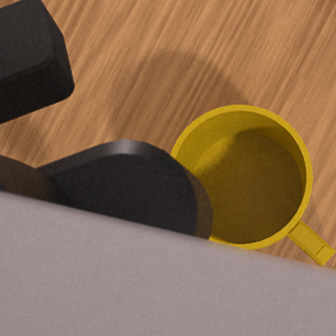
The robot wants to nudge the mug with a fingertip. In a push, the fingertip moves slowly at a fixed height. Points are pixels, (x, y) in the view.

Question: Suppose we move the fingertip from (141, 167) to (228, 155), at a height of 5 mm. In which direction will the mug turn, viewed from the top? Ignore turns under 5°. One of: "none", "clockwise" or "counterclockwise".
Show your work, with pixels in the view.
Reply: In the view, it goes mostly right.
The center of mass is at (251, 191).
The push's line passes above the center of mass.
Pushing right, above the center of mass, turns it clockwise.
Answer: clockwise
